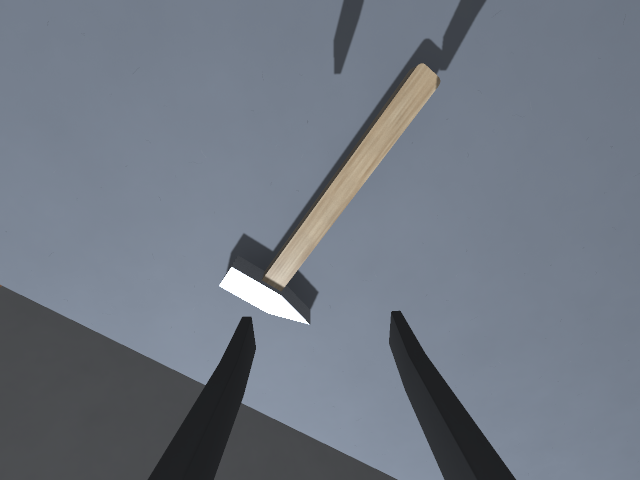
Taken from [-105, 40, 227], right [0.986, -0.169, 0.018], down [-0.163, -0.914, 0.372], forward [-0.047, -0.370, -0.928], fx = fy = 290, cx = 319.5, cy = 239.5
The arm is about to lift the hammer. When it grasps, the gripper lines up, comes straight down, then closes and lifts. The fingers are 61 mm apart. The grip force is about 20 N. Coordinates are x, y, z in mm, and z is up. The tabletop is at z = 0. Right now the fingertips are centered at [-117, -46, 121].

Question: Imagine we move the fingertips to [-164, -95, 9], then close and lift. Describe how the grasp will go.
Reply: It's held firmly, and lifts cleanly.

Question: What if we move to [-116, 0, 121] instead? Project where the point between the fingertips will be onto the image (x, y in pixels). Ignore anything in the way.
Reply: [305, 237]

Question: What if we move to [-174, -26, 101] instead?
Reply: [199, 288]

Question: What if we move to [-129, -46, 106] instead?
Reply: [296, 314]

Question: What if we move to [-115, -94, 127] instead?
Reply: [342, 415]

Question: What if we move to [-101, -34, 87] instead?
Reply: [344, 267]

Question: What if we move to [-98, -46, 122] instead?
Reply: [363, 326]
